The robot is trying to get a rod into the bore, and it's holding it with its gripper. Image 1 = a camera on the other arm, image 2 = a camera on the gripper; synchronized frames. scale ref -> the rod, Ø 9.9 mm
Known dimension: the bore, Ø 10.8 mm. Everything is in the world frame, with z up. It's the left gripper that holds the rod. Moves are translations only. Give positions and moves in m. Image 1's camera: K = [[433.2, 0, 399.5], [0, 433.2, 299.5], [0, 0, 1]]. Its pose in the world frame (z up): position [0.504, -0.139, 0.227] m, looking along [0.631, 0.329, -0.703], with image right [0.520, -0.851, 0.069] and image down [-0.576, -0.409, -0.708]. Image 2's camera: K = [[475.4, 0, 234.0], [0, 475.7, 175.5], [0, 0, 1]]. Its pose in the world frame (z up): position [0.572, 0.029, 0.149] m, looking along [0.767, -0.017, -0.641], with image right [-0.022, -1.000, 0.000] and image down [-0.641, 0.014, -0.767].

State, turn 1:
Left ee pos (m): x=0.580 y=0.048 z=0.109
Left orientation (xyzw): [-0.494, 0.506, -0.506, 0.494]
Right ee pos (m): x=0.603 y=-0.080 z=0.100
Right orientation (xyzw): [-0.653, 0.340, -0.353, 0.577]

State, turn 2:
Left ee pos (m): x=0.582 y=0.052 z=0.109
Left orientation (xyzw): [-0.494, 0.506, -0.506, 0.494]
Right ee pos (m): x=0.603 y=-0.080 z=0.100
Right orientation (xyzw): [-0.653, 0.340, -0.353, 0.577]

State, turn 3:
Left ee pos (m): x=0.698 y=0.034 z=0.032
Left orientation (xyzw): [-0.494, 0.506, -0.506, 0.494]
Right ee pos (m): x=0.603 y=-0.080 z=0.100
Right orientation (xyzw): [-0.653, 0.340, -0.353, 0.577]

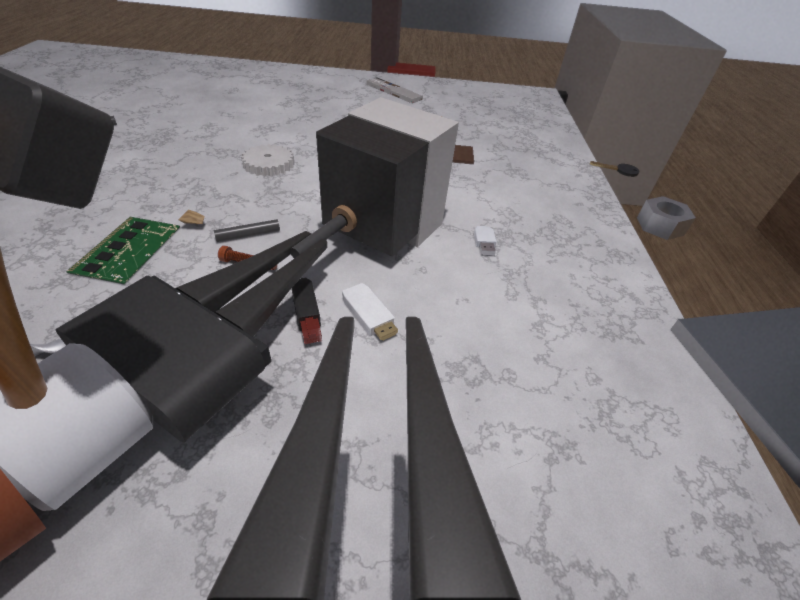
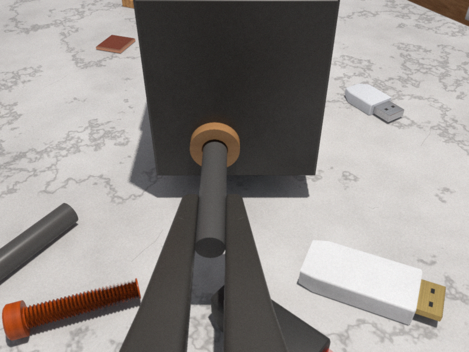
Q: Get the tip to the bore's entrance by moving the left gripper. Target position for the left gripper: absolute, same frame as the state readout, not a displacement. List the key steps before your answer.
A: Now at x=0.698 y=0.034 z=0.032
Move by x=0.001 y=0.000 z=0.000
x: 0.698 + 0.001 = 0.699
y: 0.034 + 0.000 = 0.034
z: 0.032 + 0.000 = 0.032
=> x=0.699 y=0.034 z=0.032
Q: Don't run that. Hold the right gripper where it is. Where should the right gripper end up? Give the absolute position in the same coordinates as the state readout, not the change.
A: x=0.603 y=-0.080 z=0.100
